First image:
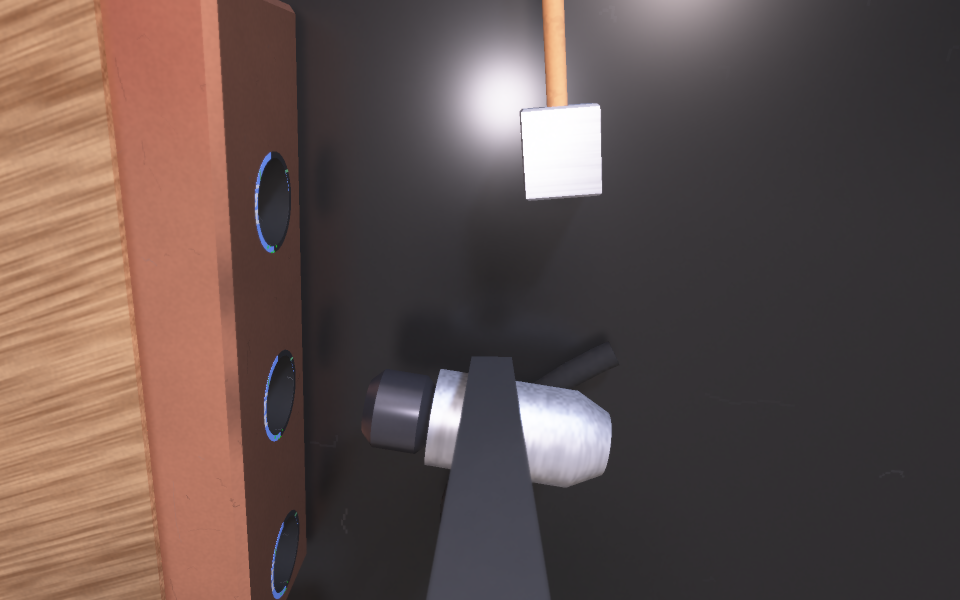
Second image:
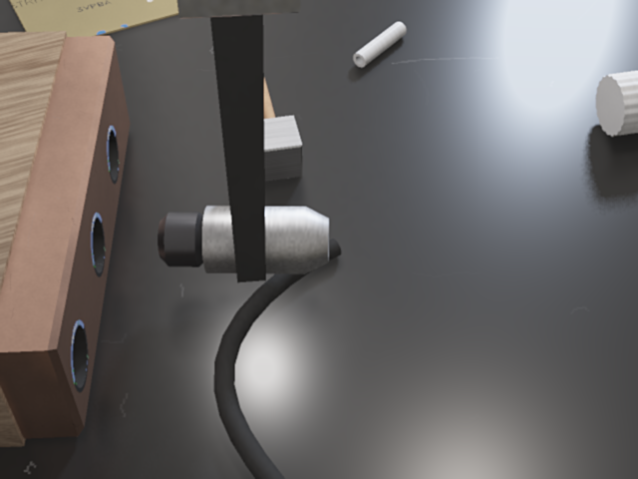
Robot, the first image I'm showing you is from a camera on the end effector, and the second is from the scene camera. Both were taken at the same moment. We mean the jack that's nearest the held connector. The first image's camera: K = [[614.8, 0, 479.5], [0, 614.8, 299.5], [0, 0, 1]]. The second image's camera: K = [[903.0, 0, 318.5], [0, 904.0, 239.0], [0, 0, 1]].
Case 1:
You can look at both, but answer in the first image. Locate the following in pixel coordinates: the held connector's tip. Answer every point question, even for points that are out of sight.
(368, 405)
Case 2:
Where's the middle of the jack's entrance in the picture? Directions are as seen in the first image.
(280, 394)
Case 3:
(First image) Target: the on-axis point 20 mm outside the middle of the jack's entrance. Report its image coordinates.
(372, 402)
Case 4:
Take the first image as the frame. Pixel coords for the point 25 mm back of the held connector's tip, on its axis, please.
(484, 424)
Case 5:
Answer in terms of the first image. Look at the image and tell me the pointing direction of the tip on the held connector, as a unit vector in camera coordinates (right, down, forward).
[-0.99, -0.16, 0.01]
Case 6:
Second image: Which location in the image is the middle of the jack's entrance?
(98, 245)
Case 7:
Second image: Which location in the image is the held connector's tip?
(161, 239)
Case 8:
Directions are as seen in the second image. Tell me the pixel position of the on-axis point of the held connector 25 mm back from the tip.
(243, 239)
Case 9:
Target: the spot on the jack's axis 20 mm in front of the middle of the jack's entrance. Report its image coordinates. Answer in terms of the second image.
(164, 242)
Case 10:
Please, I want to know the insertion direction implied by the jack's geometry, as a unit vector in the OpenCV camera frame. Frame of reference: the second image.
[-1.00, 0.04, -0.03]
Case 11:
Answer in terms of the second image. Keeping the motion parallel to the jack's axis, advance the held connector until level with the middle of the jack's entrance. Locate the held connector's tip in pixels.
(97, 241)
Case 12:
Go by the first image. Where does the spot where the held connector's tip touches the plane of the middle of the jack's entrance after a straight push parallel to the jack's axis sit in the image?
(278, 398)
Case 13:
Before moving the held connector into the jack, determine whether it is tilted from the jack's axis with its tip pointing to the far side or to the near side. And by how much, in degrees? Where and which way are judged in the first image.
Near side, 1.2°
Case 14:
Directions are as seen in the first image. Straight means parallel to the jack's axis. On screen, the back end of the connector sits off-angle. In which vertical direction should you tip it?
Up
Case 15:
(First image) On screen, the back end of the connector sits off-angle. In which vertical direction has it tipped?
Down
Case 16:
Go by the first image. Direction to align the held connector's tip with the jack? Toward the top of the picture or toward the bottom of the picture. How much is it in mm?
Up, 0.8 mm
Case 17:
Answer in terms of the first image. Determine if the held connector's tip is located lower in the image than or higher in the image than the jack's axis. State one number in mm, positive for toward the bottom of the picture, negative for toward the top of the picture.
0.8
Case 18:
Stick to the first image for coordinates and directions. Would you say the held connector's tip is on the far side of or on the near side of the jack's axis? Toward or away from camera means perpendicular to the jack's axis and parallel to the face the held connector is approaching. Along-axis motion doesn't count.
Near side
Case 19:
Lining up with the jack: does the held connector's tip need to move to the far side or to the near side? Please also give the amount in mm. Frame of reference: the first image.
Far side, 1.3 mm
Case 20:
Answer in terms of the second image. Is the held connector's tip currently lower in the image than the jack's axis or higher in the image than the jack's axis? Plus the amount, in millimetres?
Higher, 1.0 mm
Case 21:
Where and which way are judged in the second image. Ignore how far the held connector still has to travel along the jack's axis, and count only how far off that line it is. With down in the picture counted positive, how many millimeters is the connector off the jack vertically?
-1.0 mm
